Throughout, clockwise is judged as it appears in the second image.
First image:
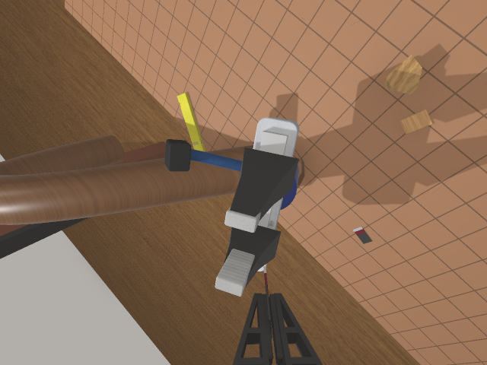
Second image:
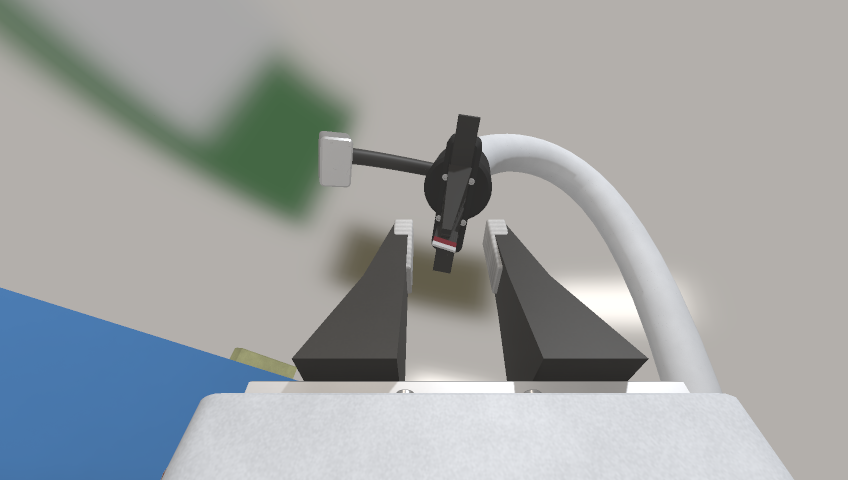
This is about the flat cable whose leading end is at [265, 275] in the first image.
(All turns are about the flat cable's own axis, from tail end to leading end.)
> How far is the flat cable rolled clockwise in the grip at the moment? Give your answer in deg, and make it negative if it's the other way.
8.4

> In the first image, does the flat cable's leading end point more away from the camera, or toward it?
Away

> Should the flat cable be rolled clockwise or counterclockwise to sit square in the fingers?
Counterclockwise
